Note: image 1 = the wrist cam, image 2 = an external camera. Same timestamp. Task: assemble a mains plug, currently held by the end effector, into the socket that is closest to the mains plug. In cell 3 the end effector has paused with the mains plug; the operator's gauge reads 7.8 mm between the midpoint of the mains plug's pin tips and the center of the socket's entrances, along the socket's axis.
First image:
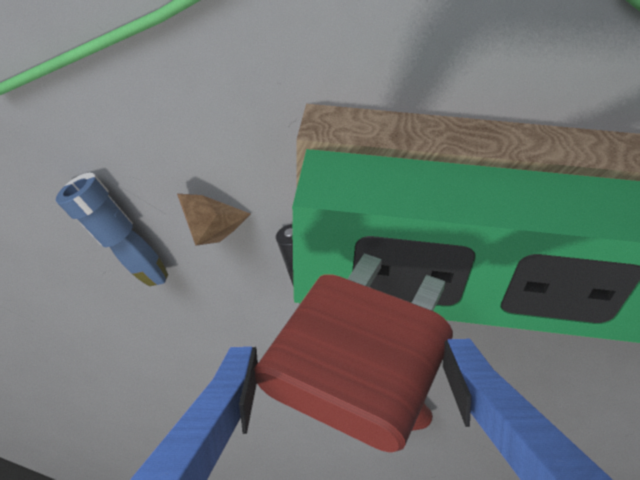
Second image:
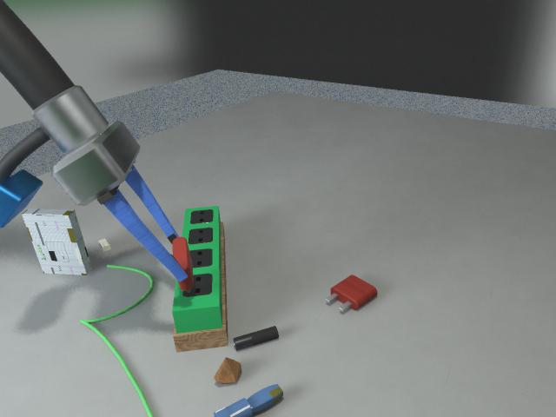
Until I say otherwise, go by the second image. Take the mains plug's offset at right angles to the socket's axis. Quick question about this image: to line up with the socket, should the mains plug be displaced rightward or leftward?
It should be displaced rightward.
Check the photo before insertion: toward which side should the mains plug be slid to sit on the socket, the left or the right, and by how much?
The right, 10 mm
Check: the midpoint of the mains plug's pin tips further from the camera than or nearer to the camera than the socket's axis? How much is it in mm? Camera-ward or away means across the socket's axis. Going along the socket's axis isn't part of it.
2 mm nearer
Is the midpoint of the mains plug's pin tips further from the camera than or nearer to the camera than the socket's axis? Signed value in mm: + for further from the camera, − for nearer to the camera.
-2
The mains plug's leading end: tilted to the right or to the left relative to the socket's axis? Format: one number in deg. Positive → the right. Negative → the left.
3
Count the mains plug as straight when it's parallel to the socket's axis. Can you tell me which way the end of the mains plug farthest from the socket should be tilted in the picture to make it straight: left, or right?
Right
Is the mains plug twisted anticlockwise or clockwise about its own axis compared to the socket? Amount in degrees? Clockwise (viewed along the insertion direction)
4° anticlockwise
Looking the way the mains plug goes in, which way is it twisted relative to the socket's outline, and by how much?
Counterclockwise, 4°
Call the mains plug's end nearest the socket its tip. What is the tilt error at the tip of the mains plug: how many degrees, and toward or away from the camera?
21° away from the camera
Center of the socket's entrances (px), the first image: (410, 273)
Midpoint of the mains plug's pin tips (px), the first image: (403, 270)
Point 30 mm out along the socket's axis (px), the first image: (409, 344)
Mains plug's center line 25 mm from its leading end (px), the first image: (372, 324)
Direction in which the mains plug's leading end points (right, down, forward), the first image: [0.47, -0.63, 0.62]
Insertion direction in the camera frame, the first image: [0.13, -0.71, 0.69]
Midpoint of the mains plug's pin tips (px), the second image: (188, 282)
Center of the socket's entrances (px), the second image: (197, 284)
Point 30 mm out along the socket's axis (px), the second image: (194, 263)
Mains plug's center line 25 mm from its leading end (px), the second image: (184, 270)
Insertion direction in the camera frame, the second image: [0.05, 0.88, 0.47]
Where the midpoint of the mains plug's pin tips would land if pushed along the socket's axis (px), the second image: (189, 287)
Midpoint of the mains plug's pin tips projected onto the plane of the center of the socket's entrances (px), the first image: (404, 253)
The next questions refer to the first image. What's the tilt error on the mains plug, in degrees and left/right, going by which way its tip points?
21° right
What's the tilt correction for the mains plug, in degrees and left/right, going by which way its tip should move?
21° left
